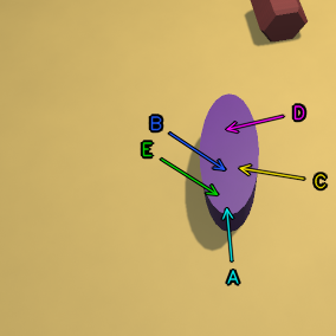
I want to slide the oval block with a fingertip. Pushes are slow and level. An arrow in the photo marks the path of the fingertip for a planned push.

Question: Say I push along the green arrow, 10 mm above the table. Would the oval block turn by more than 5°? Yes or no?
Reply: Yes

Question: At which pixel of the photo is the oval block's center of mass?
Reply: (229, 161)

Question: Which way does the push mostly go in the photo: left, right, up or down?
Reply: right

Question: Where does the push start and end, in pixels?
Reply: From (161, 159) to (216, 194)
